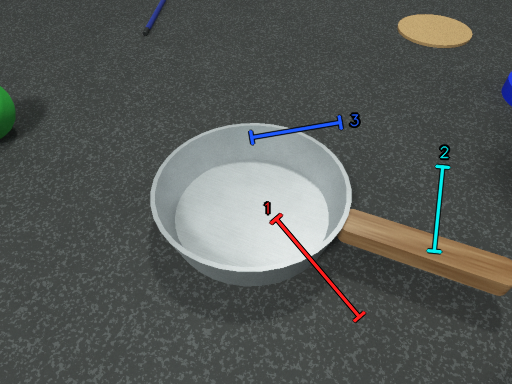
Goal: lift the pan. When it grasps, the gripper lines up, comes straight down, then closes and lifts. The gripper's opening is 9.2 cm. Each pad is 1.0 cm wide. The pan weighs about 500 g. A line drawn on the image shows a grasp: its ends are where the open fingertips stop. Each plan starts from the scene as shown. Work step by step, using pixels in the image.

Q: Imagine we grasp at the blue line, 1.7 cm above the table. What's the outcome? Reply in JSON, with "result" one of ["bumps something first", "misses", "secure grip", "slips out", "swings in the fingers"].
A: Open fingertips: (251, 137) and (340, 122)
Way in: a finger hits the pan at (251, 124).
Answer: {"result": "bumps something first"}

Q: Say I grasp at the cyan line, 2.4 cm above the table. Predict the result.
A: Open fingertips: (434, 251) and (442, 166)
Way in: a finger hits the pan at (431, 243).
Answer: A finger hits the pan on the way in.
